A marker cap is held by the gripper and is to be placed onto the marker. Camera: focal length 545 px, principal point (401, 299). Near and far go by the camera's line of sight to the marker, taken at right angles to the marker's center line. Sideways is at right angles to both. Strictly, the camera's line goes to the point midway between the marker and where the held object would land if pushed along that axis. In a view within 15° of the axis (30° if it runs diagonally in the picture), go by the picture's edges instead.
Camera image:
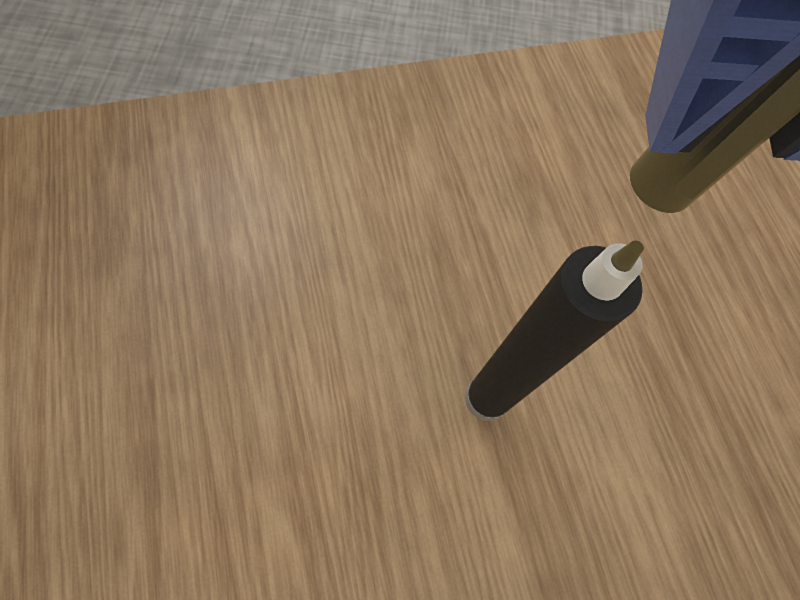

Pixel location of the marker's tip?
(636, 246)

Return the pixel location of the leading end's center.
(660, 184)

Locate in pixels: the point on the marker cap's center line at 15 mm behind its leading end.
(731, 115)

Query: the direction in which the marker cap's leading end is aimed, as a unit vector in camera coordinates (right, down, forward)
[-0.13, 0.36, 0.92]

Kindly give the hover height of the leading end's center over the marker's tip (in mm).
4.1 mm

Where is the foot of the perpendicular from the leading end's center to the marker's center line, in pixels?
(650, 232)

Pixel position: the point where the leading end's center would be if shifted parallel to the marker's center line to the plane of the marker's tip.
(647, 199)

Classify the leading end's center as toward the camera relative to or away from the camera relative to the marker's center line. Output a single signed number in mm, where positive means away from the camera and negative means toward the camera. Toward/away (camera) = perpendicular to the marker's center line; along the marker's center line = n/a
8.0

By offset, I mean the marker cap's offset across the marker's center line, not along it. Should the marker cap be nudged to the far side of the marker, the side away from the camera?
No

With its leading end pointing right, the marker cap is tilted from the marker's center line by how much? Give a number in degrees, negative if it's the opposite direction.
-3
